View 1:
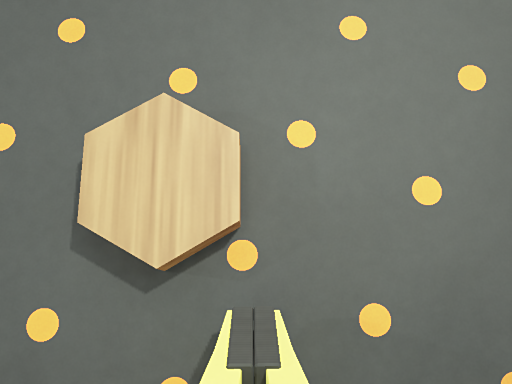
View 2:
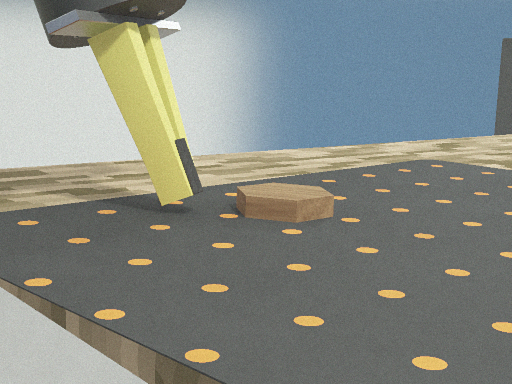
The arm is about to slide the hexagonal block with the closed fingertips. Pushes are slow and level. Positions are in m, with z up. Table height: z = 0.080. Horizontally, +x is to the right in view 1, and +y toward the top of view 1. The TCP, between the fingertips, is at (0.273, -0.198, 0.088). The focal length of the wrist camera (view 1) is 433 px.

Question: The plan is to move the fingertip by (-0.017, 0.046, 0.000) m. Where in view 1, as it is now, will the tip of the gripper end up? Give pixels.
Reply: (203, 199)

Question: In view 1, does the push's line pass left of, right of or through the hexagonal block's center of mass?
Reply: Right of it

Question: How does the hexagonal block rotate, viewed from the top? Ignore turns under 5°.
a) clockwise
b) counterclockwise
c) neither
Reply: b
